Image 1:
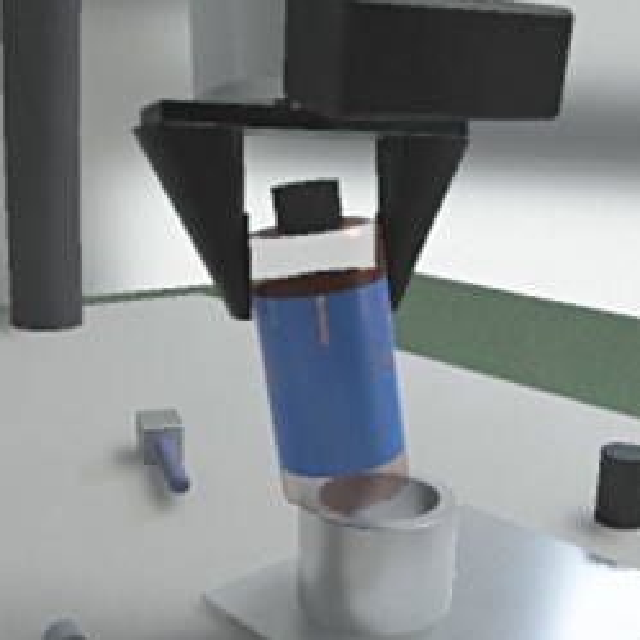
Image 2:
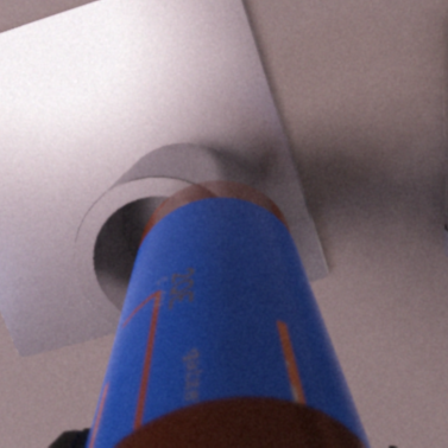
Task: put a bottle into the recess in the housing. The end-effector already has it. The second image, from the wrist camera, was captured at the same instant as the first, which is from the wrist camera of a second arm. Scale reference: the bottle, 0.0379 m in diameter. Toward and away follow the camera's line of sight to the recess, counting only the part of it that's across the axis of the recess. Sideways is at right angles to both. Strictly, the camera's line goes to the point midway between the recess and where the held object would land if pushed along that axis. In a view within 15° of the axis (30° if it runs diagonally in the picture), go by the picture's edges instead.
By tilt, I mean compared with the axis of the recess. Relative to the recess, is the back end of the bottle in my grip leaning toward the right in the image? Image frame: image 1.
No

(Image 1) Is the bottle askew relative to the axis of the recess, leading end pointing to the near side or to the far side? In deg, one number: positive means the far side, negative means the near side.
2

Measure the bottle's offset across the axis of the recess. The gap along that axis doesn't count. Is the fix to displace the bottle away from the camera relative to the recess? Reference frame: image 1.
Yes

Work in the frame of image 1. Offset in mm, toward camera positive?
16.9 mm
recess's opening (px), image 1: (379, 494)
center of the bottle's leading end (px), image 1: (347, 487)
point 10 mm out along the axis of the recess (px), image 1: (380, 465)
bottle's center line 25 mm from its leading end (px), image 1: (336, 409)
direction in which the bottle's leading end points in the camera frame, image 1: [0.11, 0.96, 0.27]
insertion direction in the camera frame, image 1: [-0.05, 0.97, 0.23]
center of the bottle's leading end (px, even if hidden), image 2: (217, 246)
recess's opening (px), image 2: (162, 262)
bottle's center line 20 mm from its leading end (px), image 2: (219, 297)
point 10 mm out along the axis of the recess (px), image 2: (152, 283)
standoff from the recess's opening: 9.0 mm
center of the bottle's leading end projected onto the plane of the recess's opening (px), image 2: (221, 230)
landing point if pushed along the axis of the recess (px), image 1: (346, 515)

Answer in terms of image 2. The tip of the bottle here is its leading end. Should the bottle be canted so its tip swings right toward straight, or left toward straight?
Right

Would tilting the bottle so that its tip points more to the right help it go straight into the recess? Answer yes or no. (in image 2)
yes
